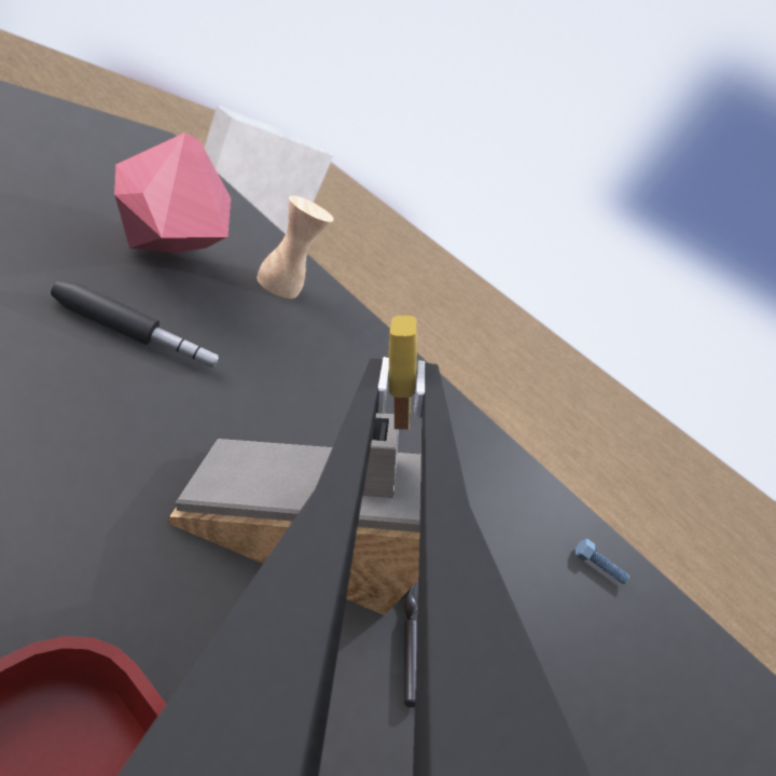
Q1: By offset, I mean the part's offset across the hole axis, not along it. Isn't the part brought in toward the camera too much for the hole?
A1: Yes
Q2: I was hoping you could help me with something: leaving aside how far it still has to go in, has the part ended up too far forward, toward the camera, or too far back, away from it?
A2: forward
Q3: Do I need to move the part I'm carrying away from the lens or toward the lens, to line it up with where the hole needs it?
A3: I need to move it away from the lens.
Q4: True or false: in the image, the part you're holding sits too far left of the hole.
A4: False
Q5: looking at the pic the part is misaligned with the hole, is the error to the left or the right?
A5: to the right
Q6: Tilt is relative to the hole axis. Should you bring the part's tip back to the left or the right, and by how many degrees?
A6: The left, 2°
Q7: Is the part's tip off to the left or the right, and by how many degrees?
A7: The right, 2°
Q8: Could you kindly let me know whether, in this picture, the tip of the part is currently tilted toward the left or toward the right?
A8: The tip is tilted toward the right.
